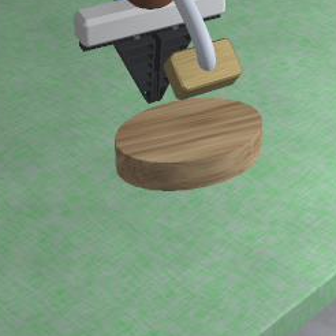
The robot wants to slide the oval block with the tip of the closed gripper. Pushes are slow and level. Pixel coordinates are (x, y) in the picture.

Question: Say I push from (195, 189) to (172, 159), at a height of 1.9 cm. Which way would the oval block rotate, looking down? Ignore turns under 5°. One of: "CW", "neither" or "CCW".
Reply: CW
